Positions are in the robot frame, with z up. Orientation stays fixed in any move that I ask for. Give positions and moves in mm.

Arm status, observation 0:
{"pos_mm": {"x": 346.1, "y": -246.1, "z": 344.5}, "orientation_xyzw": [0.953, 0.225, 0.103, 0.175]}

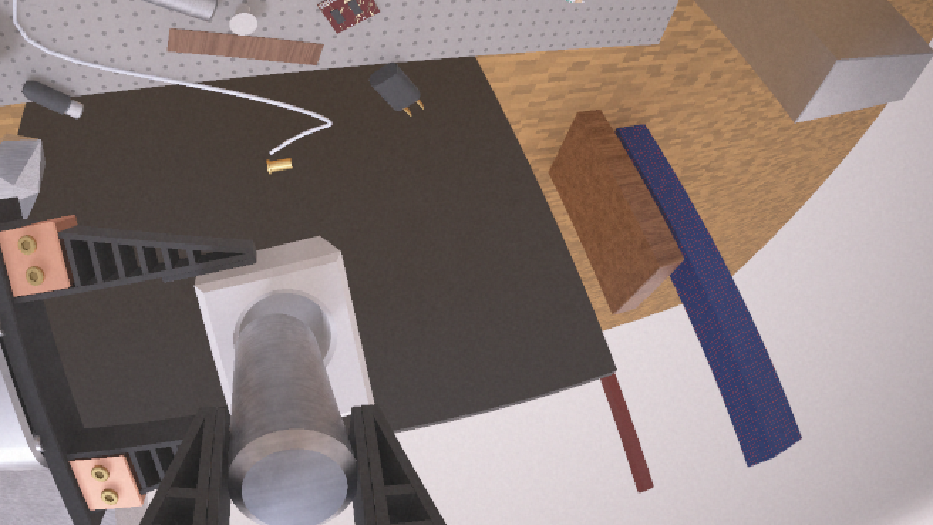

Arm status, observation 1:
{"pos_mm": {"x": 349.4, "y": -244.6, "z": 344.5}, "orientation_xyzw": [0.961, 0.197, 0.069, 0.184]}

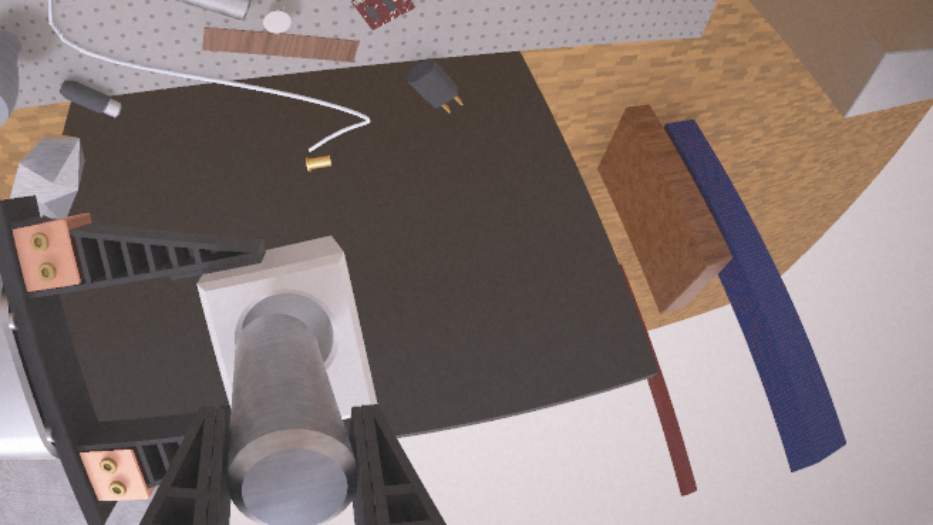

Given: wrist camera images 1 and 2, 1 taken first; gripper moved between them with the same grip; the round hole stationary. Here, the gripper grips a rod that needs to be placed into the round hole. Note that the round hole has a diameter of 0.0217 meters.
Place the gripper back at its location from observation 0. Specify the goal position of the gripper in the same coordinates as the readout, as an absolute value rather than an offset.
{"x": 346.1, "y": -246.1, "z": 344.5}
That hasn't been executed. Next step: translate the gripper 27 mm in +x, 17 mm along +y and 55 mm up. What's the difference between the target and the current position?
{"x": 27.0, "y": 17.0, "z": 55.0}
